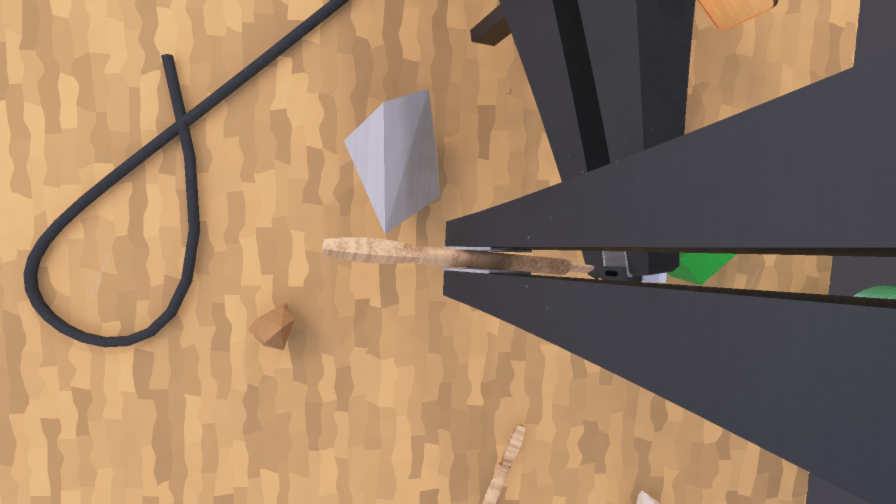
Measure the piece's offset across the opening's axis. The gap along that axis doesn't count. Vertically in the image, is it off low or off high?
High
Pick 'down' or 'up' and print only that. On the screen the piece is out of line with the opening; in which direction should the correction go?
down
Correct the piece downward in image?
Yes
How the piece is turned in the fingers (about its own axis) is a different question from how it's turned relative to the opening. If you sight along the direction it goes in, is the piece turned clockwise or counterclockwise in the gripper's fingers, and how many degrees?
Counterclockwise, 20 degrees
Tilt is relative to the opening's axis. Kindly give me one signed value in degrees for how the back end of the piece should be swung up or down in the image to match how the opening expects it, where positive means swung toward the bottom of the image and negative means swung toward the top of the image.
+2°
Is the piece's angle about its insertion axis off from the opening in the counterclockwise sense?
Yes.
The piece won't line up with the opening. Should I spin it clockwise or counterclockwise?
Spin it 20° clockwise.
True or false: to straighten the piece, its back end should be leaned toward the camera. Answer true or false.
true
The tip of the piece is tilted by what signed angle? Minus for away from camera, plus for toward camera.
+15°
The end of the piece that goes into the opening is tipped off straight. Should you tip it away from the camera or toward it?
away
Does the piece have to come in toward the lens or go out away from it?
in
